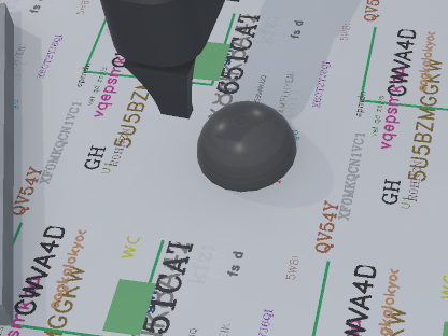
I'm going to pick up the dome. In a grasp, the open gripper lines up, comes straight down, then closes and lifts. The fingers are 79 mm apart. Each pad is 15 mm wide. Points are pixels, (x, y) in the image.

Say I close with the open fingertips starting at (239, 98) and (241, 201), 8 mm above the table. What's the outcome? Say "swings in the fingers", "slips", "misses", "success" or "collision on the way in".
success
